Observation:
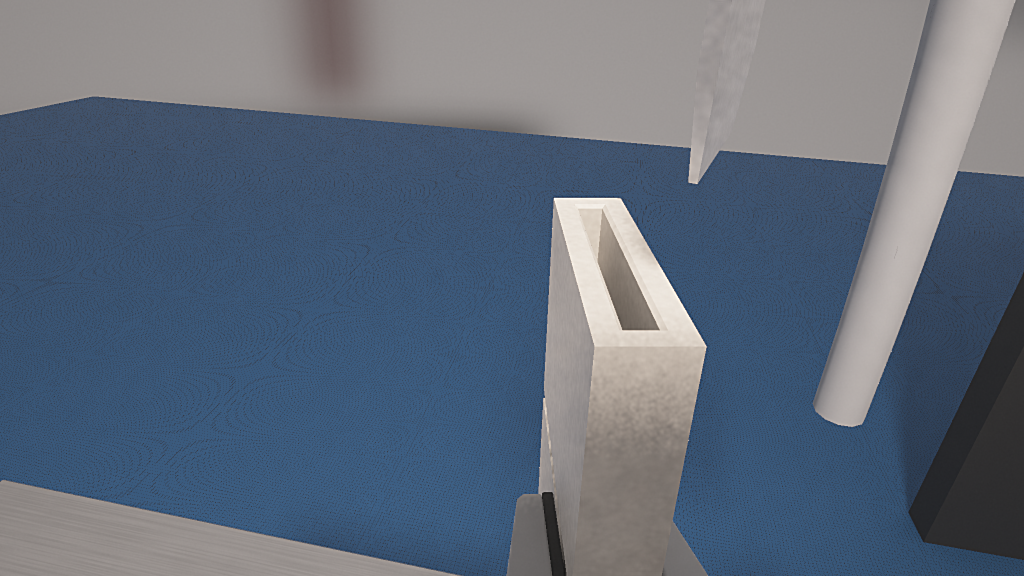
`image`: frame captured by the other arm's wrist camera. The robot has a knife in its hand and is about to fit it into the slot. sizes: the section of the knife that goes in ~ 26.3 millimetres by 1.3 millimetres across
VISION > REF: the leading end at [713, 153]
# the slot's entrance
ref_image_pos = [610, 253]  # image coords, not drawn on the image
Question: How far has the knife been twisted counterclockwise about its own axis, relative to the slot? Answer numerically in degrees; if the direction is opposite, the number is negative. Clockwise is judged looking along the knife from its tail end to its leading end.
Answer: -26
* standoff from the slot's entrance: 10.4 mm
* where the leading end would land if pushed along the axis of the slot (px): [694, 263]
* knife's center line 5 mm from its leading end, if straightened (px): [723, 93]
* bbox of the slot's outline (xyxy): [577, 205, 661, 327]
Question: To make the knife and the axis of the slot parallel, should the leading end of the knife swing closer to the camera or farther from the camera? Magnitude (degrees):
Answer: 1° farther
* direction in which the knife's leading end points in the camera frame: [-0.04, 0.89, 0.45]
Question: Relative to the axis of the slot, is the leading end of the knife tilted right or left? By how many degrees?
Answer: 1° left
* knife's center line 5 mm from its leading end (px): [725, 93]
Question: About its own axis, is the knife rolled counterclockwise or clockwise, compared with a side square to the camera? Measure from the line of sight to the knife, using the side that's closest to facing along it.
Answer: clockwise
